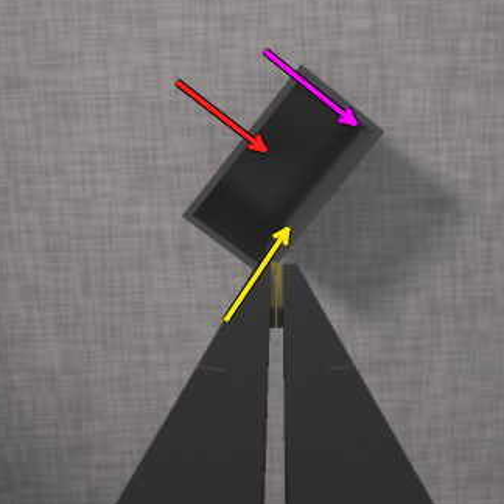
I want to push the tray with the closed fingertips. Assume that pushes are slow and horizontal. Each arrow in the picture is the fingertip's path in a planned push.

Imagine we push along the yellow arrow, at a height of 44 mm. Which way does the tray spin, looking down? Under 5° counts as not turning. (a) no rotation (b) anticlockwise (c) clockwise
b
